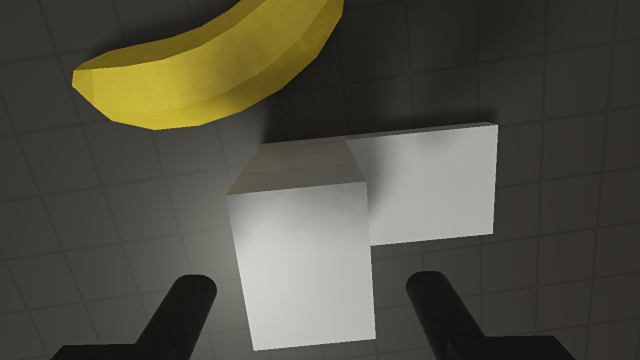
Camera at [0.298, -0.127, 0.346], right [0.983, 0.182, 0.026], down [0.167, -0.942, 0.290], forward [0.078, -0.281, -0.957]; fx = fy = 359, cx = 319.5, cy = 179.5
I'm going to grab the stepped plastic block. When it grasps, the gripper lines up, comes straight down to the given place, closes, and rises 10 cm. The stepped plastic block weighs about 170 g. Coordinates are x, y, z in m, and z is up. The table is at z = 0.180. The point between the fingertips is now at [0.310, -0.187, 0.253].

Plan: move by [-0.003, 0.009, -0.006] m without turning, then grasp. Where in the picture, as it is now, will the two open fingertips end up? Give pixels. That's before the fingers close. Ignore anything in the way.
[214, 249] and [398, 247]

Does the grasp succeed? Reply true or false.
true

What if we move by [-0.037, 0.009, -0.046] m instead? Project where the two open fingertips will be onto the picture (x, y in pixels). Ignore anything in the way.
[154, 190] and [293, 189]

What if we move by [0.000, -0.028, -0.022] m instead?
[224, 317] and [372, 314]

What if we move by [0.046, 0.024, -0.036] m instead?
[367, 196] and [511, 195]

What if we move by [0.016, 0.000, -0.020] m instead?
[276, 262] and [434, 260]

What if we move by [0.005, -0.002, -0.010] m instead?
[240, 279] and [410, 276]

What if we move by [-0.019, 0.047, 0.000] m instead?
[163, 120] and [381, 119]
